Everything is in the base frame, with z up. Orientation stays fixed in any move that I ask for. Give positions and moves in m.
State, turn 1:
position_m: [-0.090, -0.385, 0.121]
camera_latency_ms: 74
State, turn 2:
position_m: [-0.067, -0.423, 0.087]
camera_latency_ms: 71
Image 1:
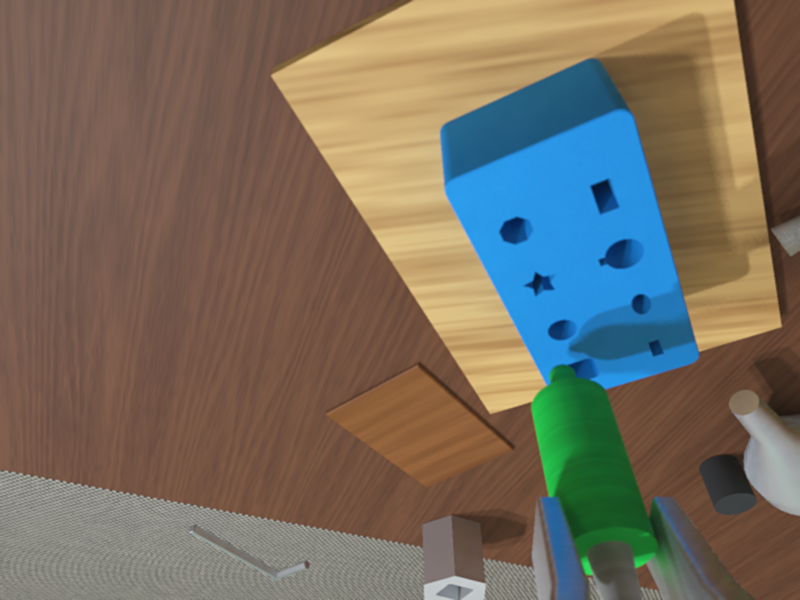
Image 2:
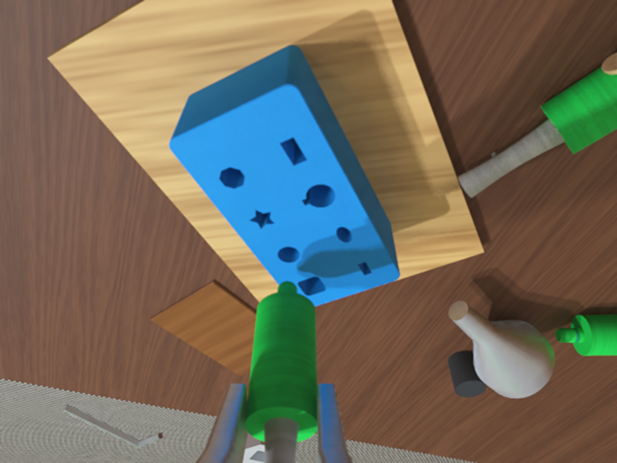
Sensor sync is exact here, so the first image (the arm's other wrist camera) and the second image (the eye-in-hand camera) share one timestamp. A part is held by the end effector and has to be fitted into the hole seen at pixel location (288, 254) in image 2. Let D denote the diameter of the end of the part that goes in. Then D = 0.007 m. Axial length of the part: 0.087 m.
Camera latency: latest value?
71 ms
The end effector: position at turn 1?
[-0.090, -0.385, 0.121]
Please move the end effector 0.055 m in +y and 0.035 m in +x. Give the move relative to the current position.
[0.035, 0.055, 0.000]
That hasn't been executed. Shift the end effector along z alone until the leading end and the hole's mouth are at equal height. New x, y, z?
[-0.067, -0.423, 0.079]
